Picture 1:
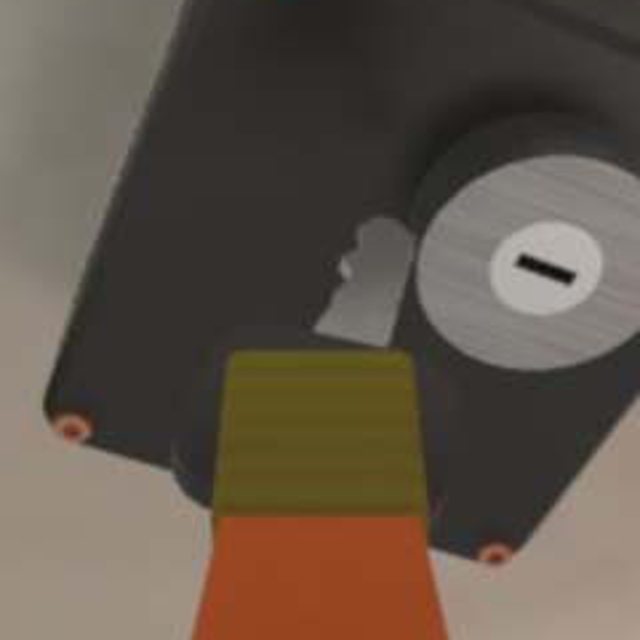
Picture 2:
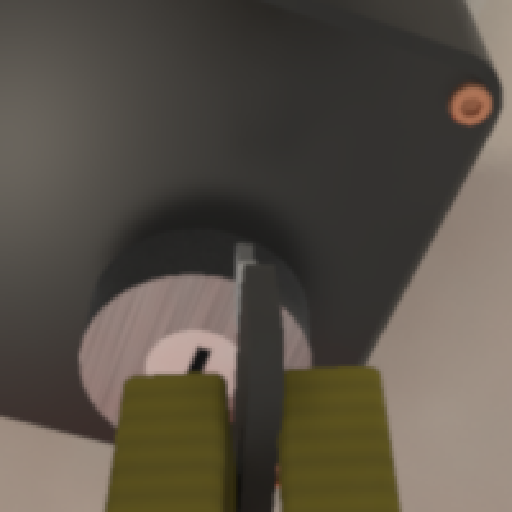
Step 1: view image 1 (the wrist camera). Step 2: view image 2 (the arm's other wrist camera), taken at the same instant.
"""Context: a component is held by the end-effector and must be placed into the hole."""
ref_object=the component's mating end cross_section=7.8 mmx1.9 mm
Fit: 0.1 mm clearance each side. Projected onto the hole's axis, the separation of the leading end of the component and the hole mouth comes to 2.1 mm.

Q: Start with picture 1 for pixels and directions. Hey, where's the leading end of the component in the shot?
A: (385, 224)
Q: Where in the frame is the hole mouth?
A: (546, 269)
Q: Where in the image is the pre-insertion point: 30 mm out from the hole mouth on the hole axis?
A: (595, 439)
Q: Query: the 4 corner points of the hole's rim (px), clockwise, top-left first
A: (521, 252), (578, 273), (570, 286), (513, 265)
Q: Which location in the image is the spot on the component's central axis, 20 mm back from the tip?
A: (355, 319)
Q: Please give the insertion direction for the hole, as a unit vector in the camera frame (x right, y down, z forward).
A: [0.00, -0.55, 0.84]
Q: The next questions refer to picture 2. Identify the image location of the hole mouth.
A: (195, 369)
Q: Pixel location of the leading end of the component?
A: (243, 255)
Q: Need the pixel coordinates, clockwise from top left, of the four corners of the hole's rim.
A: (197, 345), (212, 350), (194, 392), (179, 388)
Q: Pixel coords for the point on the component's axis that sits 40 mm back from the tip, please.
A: (255, 424)
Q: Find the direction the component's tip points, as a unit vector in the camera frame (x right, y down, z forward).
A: [-0.04, -0.36, 0.93]
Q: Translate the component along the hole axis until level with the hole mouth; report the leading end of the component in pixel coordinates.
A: (243, 245)
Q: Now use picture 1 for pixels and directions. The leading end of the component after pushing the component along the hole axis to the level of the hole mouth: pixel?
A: (384, 215)
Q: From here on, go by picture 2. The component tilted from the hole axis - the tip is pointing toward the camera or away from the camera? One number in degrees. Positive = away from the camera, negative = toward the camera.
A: 12
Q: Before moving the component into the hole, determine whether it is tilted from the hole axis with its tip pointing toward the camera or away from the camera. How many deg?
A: away, 12°
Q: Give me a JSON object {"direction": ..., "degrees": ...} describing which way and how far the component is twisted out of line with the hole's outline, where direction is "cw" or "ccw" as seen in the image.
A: {"direction": "ccw", "degrees": 16}
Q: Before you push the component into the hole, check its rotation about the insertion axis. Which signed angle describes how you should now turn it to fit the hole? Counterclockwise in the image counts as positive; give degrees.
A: -16°
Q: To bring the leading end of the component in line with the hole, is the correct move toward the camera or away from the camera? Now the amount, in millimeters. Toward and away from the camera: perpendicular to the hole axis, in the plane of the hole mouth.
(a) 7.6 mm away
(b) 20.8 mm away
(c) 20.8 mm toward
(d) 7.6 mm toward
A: b
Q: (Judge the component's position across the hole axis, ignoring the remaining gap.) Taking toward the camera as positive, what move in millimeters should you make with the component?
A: -20.8 mm
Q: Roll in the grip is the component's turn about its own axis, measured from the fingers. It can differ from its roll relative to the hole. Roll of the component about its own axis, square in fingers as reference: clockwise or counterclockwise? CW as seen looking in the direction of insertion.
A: clockwise
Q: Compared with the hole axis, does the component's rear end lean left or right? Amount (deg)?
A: right, 1°
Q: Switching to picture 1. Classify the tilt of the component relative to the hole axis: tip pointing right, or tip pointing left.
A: right
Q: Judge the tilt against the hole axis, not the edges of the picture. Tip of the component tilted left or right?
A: Right
